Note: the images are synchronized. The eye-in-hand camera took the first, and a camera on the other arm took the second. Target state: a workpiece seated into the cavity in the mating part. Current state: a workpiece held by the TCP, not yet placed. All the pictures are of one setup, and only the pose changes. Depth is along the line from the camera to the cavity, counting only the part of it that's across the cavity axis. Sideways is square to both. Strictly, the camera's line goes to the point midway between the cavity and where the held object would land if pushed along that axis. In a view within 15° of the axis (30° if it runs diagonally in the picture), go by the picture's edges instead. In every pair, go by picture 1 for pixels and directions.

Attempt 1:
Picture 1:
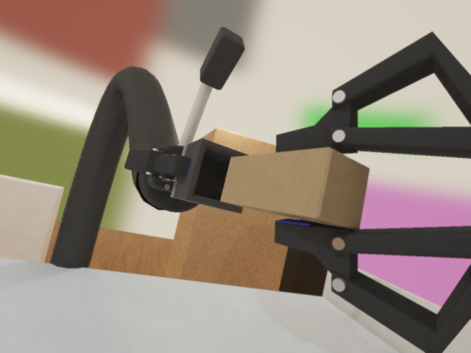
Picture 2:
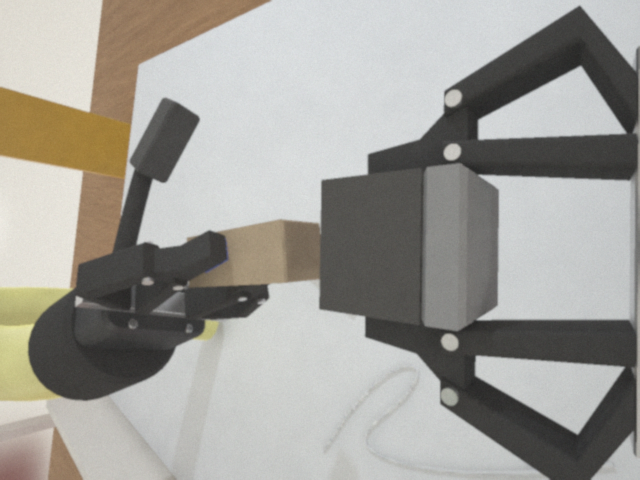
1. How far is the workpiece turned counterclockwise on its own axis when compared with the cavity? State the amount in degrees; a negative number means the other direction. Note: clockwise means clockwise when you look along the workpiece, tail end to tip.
0
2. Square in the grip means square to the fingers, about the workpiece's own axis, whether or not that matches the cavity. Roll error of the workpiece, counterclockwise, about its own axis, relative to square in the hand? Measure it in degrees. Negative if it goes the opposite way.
-13
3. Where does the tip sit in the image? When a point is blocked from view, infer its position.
(242, 184)
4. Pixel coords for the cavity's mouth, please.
(222, 176)
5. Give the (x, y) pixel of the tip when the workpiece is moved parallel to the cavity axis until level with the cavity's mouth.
(224, 184)

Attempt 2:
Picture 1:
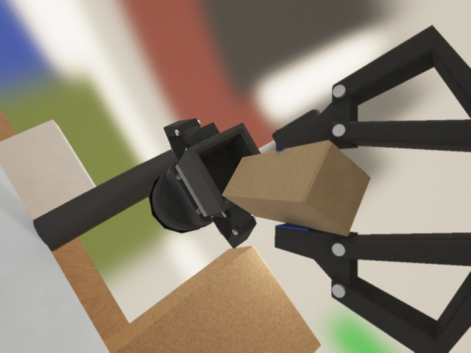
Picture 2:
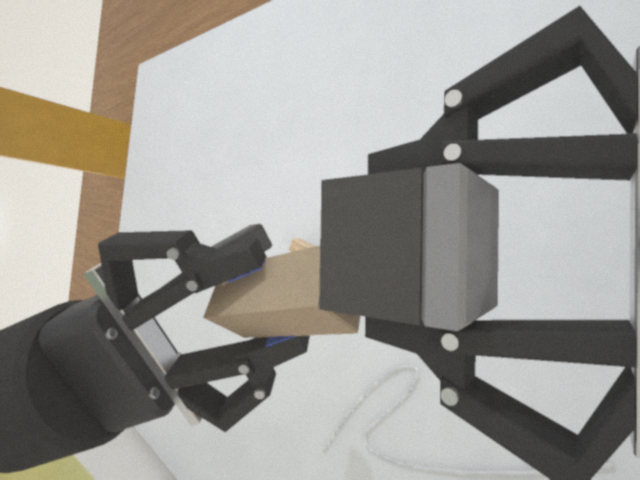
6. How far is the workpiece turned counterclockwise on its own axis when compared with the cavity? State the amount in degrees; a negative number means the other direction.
31
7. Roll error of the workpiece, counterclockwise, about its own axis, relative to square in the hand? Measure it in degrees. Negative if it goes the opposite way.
-30
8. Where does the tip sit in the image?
(248, 187)
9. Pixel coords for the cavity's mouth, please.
(233, 164)
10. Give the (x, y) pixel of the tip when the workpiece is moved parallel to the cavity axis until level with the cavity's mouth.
(246, 188)

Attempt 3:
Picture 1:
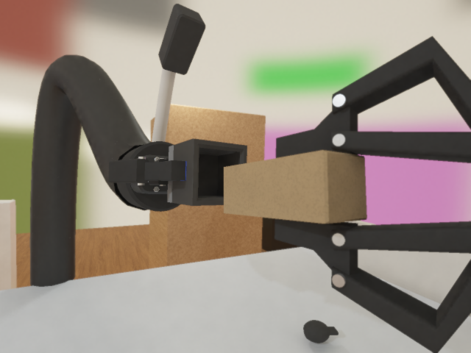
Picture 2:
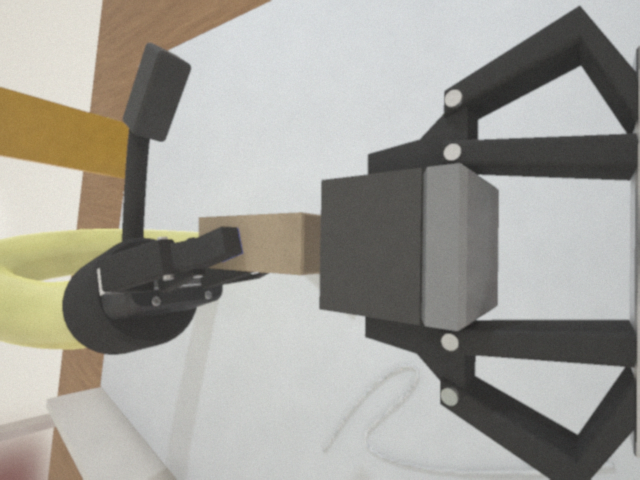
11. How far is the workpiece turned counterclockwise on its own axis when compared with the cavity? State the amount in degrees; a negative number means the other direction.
0
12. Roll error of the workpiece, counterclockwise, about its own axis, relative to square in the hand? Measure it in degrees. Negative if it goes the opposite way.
0
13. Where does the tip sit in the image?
(241, 190)
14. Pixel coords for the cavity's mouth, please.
(221, 173)
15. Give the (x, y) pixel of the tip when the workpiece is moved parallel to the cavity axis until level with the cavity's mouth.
(221, 189)

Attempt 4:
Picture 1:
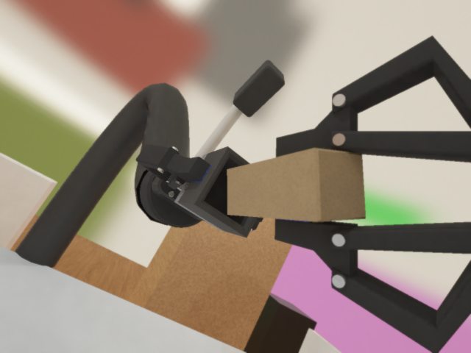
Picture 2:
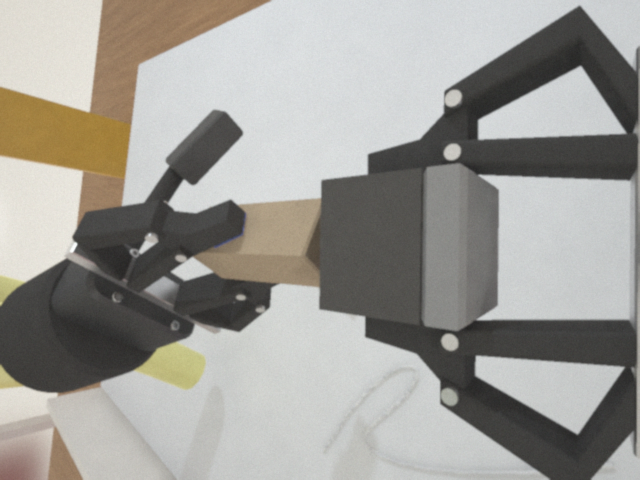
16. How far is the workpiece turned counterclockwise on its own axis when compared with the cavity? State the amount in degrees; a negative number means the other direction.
31
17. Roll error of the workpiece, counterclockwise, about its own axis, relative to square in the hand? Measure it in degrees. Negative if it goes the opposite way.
0
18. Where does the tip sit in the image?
(245, 192)
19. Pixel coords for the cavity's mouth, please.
(237, 192)
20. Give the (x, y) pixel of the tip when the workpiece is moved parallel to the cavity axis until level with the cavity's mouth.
(237, 192)

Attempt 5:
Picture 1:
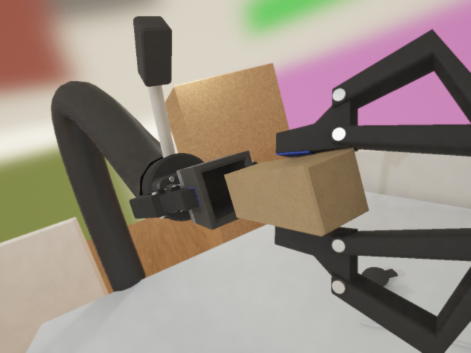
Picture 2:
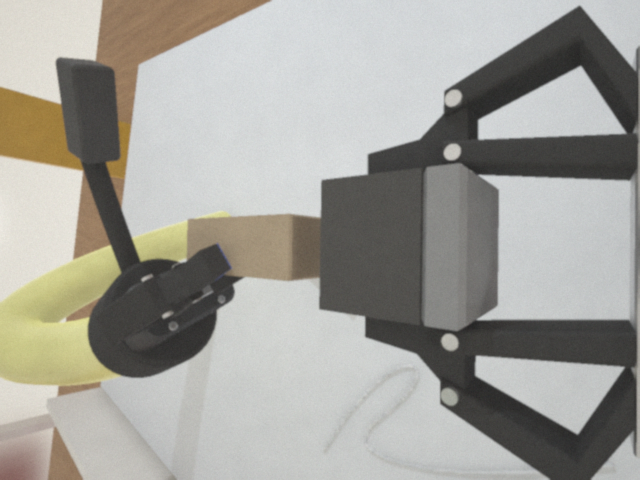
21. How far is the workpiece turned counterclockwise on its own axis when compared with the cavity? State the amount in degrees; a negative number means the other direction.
0
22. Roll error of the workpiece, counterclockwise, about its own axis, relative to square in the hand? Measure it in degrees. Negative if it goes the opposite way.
19
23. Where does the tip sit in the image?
(248, 189)
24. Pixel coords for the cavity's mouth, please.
(231, 188)
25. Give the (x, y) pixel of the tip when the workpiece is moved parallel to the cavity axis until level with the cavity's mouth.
(233, 189)

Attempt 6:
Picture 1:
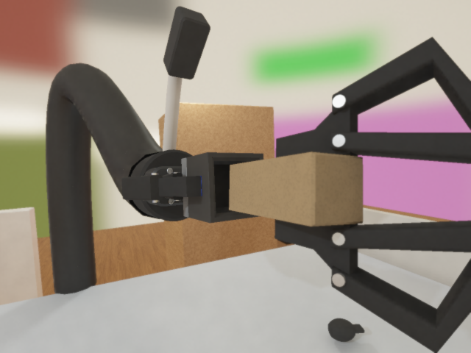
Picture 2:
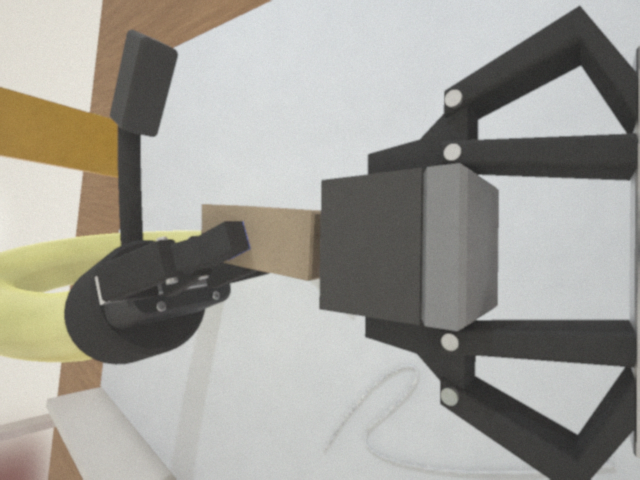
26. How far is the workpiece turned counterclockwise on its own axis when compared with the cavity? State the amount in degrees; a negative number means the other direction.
-4
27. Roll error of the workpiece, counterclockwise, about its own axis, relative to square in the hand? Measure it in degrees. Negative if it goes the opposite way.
0
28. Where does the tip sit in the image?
(248, 187)
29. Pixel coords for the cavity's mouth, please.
(238, 185)
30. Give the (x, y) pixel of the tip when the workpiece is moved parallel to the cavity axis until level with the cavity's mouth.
(238, 187)
